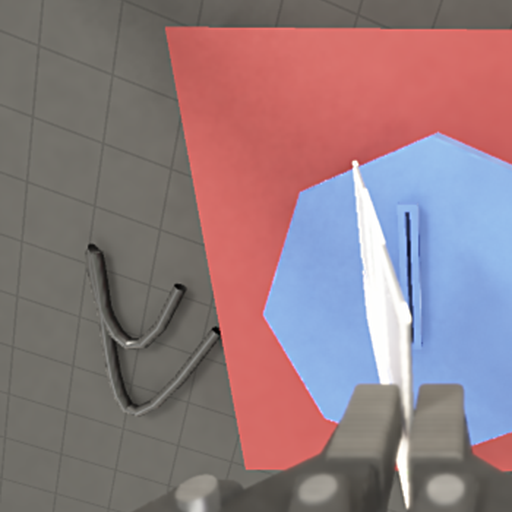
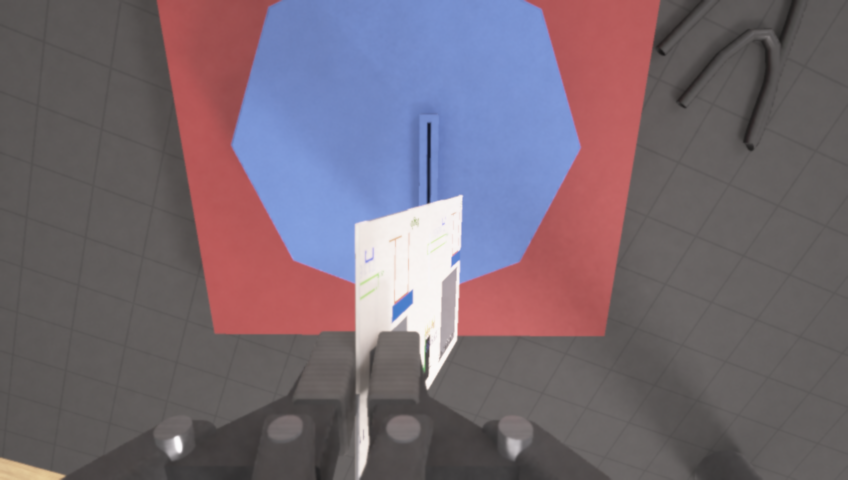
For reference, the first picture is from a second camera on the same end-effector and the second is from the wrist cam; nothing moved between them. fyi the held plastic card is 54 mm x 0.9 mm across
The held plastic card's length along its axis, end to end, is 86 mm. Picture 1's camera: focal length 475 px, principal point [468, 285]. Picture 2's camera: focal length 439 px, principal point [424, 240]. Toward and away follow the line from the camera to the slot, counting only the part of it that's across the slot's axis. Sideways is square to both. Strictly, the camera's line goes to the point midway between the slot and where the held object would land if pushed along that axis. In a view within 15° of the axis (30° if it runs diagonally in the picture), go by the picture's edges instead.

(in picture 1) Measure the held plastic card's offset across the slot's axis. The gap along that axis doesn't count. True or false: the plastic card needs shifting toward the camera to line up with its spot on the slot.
False
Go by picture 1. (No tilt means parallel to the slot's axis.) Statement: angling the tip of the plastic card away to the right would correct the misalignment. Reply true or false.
true
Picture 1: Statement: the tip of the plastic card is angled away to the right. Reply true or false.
false
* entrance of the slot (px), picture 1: [409, 281]
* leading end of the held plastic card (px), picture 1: [362, 245]
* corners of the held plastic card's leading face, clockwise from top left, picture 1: [353, 166], [356, 166], [370, 313], [367, 313]
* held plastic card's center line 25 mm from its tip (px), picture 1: [371, 282]
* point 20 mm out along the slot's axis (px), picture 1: [403, 299]
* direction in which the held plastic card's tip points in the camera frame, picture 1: [-0.29, -0.48, 0.83]
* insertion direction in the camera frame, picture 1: [0.00, -0.33, 0.94]
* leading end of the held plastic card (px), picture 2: [458, 269]
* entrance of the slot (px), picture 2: [428, 190]
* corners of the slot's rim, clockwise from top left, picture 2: [427, 124], [431, 124], [429, 250], [425, 250]
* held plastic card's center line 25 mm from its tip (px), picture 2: [441, 286]
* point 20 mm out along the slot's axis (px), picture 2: [428, 202]
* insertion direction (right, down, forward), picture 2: [0.00, -0.33, 0.94]
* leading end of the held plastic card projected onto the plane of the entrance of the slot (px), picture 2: [453, 241]
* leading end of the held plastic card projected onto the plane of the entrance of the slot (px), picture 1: [379, 225]
